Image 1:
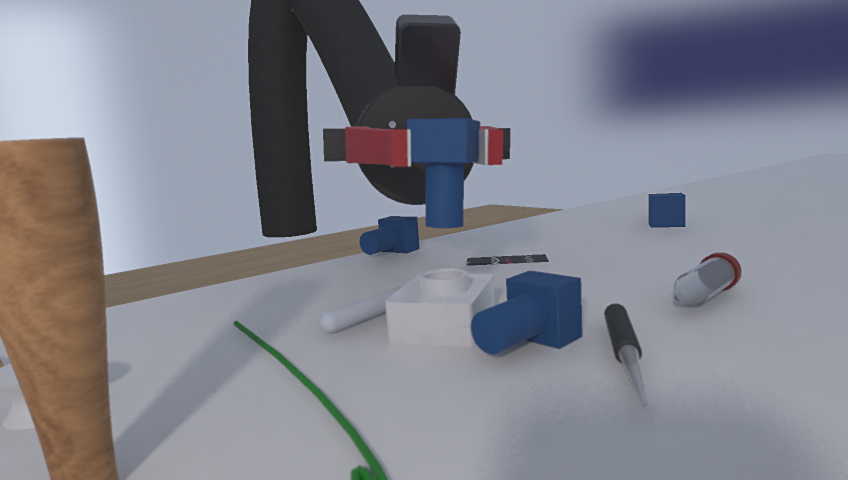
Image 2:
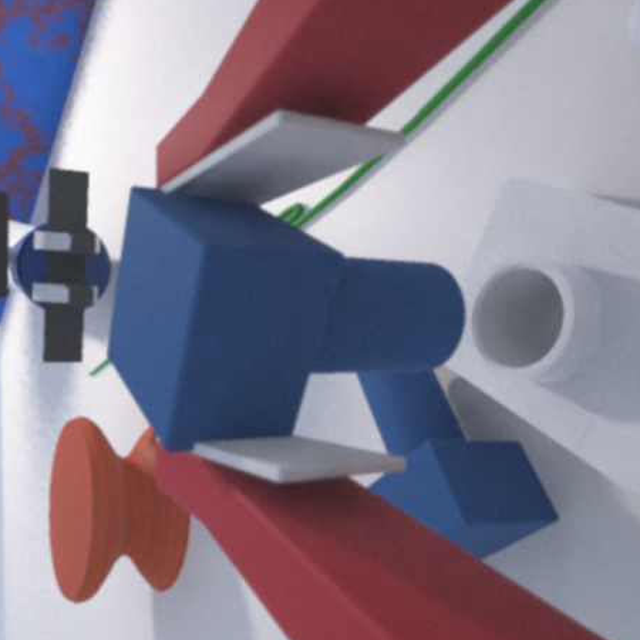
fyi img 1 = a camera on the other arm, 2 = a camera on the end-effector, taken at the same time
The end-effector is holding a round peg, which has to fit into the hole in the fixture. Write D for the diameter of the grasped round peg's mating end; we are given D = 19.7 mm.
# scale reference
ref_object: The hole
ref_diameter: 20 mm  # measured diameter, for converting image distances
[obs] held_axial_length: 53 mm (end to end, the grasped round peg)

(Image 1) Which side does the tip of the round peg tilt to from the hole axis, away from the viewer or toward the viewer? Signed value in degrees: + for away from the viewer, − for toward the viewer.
-1
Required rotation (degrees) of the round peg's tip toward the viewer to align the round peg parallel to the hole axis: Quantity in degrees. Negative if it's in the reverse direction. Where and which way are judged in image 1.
-1
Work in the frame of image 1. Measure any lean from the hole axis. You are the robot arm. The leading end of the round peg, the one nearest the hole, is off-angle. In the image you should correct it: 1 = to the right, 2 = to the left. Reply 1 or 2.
1
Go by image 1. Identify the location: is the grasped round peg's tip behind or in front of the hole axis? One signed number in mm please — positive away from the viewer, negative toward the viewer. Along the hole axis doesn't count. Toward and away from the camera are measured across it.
1.5
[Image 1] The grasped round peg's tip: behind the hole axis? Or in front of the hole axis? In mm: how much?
Behind, 1.5 mm
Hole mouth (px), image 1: (443, 273)
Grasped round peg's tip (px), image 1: (444, 225)
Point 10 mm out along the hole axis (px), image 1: (442, 255)
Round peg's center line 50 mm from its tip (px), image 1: (444, 126)
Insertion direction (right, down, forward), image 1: [0.07, 0.98, 0.18]
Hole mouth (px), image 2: (514, 317)
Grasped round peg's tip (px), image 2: (422, 317)
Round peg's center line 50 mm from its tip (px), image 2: (167, 311)
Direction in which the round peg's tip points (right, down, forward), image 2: [0.90, -0.01, 0.43]
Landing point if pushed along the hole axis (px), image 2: (519, 328)
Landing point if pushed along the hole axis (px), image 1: (447, 272)
